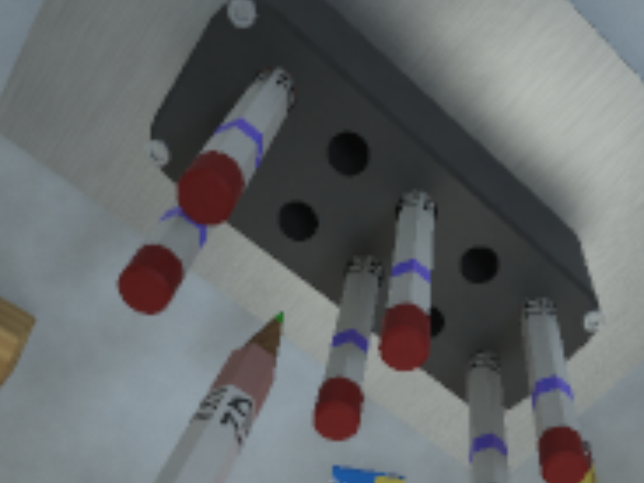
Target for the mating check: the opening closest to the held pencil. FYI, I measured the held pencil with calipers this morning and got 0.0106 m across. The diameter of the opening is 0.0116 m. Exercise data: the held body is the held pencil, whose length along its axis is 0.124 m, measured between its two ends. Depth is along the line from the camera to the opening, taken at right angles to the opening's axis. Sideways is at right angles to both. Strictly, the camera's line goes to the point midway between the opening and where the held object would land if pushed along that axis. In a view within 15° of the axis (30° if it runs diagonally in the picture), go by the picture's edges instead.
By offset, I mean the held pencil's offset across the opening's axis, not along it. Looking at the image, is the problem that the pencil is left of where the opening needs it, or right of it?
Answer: It's right of it.

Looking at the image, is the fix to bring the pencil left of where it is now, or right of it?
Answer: The fix is to bring it left.

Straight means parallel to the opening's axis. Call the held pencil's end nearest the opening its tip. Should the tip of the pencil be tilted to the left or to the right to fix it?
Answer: The tip should be tilted to the left.
